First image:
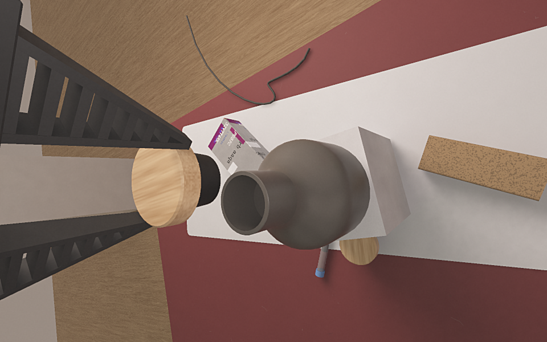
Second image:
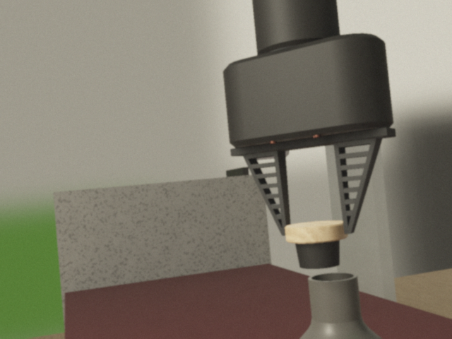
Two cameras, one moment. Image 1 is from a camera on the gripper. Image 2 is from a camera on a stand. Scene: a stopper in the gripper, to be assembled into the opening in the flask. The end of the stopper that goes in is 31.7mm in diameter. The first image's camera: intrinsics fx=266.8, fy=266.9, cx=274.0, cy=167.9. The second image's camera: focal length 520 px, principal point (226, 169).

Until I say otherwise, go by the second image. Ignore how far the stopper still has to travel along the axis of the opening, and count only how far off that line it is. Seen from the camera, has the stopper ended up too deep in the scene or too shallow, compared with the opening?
Too shallow
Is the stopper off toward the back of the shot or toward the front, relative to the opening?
Toward the front
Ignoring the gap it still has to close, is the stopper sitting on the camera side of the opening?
Yes
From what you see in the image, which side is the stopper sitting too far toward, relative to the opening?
The left
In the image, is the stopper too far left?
Yes
